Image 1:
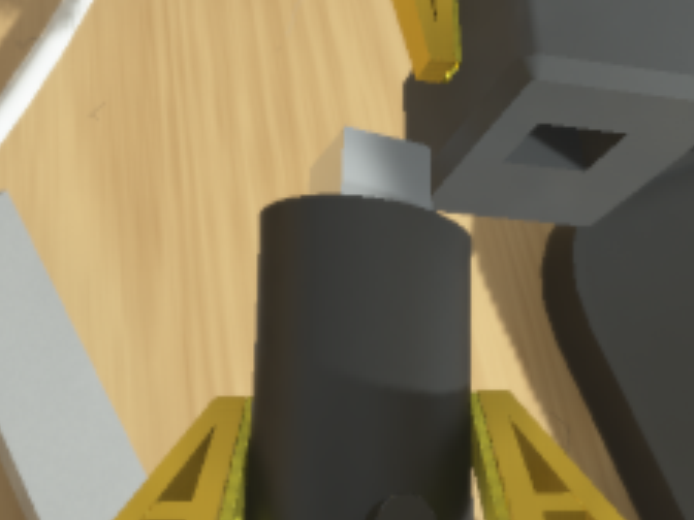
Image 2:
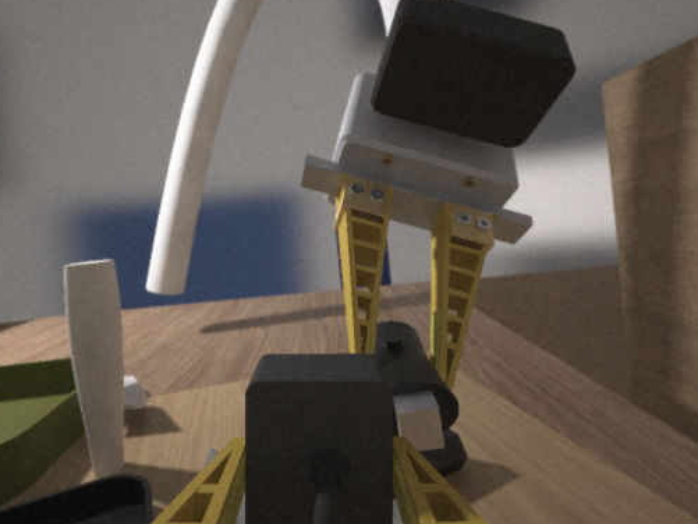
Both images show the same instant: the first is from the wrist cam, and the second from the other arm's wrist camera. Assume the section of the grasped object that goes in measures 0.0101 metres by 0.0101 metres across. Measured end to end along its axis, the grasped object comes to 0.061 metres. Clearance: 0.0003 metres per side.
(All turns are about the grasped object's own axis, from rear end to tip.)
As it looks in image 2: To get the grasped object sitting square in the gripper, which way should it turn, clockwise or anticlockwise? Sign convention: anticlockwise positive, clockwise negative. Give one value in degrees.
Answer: -24
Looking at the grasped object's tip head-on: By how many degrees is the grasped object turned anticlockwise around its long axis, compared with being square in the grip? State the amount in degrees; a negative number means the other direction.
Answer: 24
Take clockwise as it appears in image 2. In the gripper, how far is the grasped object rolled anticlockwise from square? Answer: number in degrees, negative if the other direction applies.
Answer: 24
